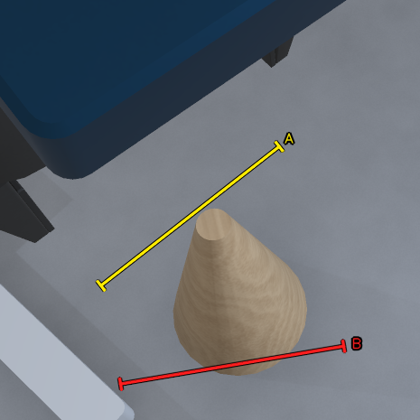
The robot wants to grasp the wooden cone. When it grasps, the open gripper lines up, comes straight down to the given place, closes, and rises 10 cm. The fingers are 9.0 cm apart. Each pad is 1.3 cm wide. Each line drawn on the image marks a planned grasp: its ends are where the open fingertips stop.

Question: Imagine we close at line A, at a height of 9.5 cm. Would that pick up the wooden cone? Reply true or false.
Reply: false
